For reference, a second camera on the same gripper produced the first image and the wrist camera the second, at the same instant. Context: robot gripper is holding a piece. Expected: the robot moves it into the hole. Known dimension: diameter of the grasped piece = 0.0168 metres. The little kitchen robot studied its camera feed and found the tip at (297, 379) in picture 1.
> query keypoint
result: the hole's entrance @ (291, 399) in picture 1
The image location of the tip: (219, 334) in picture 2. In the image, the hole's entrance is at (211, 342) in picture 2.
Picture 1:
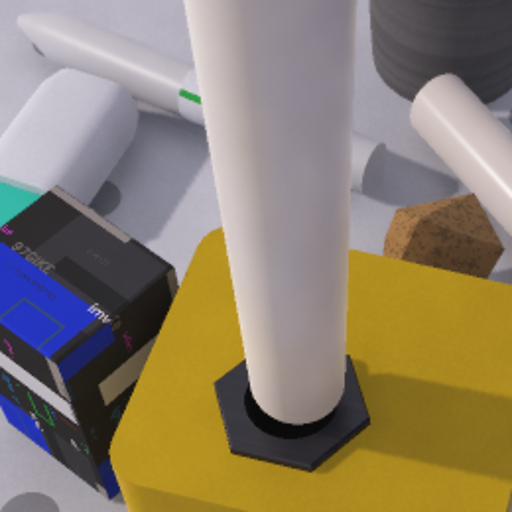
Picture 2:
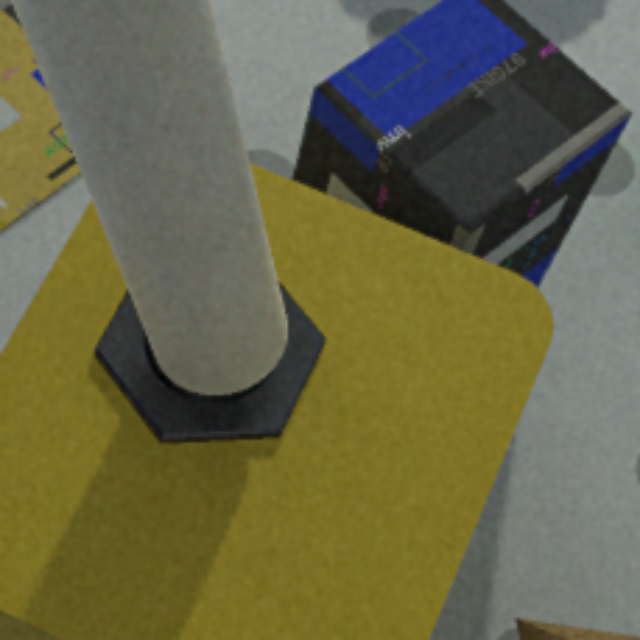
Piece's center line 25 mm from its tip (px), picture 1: (293, 317)
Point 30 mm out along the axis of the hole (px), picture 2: (235, 212)
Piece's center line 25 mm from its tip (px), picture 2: (184, 224)
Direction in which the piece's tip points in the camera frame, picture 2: [0.20, 0.44, 0.88]
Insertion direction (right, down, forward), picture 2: [-0.05, 0.44, 0.90]
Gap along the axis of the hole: 4.9 mm
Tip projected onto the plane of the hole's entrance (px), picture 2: (216, 352)
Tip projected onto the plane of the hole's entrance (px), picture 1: (299, 395)
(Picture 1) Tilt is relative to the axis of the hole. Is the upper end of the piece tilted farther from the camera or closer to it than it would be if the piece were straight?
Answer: closer
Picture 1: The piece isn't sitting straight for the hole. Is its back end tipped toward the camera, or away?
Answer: Toward
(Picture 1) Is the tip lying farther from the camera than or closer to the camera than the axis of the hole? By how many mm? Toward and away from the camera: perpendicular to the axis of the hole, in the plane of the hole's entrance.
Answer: 0.7 mm farther
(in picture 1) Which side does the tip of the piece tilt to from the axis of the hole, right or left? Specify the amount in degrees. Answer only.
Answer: 0°
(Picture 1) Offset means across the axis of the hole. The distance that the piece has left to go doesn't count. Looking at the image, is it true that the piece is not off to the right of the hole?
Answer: No
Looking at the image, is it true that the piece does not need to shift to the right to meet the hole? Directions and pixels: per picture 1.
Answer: Yes
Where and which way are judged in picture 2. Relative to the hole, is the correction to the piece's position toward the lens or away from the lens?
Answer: Away from the lens
